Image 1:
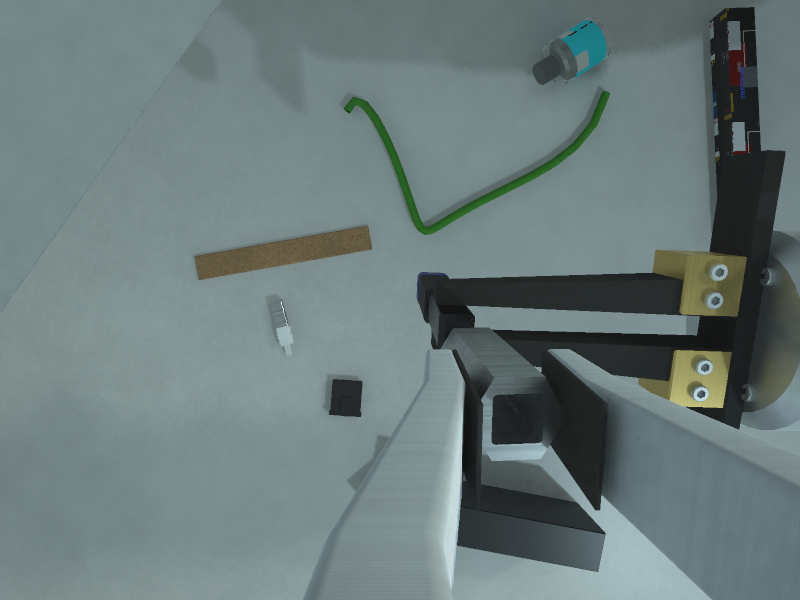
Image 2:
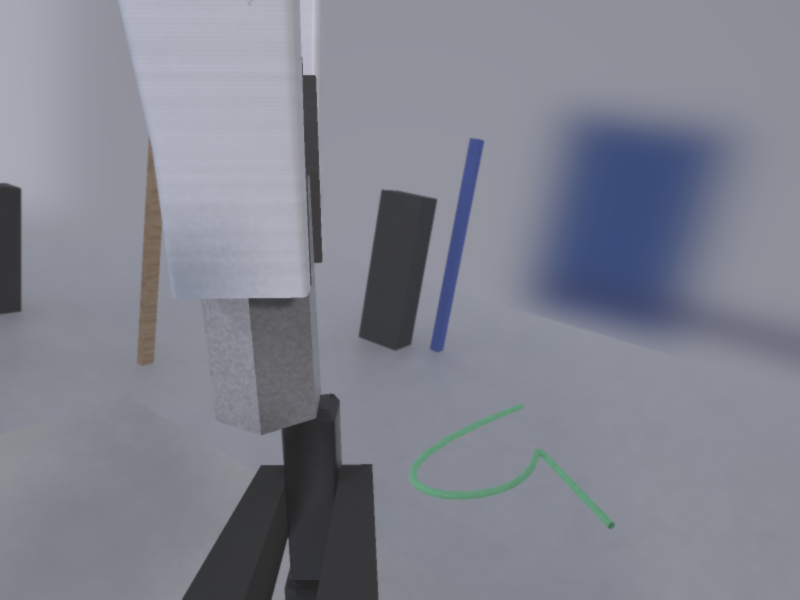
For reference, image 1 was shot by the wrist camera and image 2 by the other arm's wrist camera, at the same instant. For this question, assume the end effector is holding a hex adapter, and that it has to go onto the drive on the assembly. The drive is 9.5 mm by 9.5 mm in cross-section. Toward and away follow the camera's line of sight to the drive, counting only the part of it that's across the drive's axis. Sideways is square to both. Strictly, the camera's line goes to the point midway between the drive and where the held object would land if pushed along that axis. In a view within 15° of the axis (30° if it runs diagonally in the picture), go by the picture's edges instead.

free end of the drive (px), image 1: (457, 333)
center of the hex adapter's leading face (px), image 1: (470, 358)
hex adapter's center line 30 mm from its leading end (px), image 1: (503, 401)
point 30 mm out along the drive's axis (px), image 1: (476, 369)
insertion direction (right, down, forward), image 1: [-0.01, -0.17, 0.99]
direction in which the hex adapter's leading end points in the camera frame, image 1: [-0.08, -0.17, 0.98]
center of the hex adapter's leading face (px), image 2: (271, 406)
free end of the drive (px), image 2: (310, 401)
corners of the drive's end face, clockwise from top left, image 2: (293, 392), (334, 392), (330, 410), (285, 411)
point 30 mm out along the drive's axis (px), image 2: (302, 235)
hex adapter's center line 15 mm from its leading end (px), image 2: (264, 325)
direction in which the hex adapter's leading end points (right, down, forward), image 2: [0.00, 0.95, 0.32]
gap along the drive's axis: 0.8 mm
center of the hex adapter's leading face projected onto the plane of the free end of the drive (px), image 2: (271, 410)
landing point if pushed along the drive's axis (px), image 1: (469, 357)

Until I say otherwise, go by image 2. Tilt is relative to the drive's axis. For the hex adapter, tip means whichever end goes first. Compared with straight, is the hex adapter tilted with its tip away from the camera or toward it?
It's tilted with its tip away from the camera.

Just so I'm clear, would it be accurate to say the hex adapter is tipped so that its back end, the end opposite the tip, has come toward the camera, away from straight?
Yes

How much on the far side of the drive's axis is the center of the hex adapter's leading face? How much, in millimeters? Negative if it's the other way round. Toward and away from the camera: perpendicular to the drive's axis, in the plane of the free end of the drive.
-2.4

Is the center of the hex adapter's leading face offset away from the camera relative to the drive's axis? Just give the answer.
no

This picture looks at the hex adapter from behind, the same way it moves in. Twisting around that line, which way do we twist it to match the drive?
Clockwise.

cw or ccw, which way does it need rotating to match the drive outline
cw
